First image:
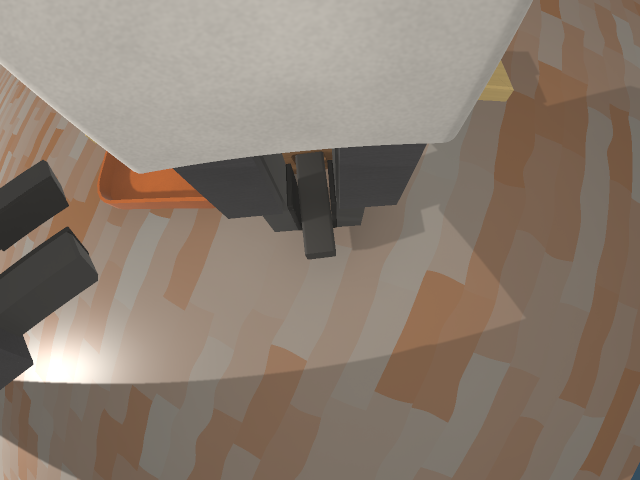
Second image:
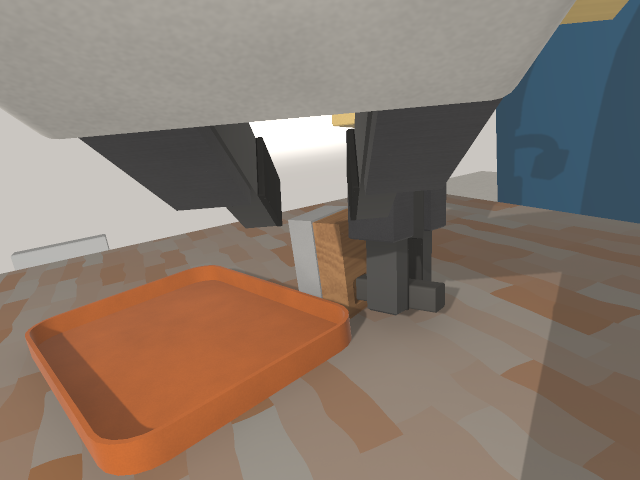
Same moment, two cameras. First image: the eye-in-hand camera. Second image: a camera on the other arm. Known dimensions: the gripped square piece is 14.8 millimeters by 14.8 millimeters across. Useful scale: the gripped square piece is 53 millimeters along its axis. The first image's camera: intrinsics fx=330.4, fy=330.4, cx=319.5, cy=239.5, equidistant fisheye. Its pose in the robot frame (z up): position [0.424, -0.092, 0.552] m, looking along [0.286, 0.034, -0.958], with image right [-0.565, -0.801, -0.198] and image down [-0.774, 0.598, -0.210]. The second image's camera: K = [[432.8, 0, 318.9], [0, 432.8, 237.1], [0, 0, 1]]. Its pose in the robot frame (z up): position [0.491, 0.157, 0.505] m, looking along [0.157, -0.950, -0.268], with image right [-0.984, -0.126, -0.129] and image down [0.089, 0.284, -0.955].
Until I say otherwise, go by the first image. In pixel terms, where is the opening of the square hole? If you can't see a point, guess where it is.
(309, 159)
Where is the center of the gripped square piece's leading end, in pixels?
(310, 159)
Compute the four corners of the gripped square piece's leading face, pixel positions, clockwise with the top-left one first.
(294, 154), (323, 151), (324, 163), (298, 167)
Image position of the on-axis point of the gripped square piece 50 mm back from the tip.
(320, 249)
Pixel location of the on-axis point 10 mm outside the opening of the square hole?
(310, 176)
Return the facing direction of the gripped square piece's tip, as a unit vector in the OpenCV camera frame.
[-0.11, -0.97, 0.23]
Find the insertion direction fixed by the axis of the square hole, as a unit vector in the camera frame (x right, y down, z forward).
[-0.07, -0.97, 0.23]
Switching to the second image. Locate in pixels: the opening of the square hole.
(361, 288)
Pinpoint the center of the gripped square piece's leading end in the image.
(362, 286)
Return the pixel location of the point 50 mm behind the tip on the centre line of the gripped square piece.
(435, 296)
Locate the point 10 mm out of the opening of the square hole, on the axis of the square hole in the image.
(374, 290)
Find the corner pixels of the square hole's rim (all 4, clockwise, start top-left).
(352, 281), (367, 272), (369, 295), (355, 305)
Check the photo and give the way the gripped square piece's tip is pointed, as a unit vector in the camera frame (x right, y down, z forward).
[-0.80, -0.06, 0.59]
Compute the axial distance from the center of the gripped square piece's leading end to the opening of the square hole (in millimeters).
1 mm
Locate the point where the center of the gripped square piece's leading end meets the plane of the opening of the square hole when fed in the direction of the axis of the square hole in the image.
(361, 286)
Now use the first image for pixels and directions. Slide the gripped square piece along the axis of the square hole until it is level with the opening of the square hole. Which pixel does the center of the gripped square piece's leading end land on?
(310, 158)
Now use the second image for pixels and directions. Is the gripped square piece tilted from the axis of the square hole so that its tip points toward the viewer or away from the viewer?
toward
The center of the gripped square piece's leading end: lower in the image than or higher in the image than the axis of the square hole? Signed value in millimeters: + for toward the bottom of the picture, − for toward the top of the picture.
-1
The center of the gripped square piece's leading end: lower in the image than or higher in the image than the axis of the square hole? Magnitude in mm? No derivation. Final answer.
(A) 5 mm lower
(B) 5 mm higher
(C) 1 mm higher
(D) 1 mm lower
C
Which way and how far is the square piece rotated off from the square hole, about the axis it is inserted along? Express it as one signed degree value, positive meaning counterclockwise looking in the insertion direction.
-8°
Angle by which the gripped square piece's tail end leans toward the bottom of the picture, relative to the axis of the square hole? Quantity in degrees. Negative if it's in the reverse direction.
-1
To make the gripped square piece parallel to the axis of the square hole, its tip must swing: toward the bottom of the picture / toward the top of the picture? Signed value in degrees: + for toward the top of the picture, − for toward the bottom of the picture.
1
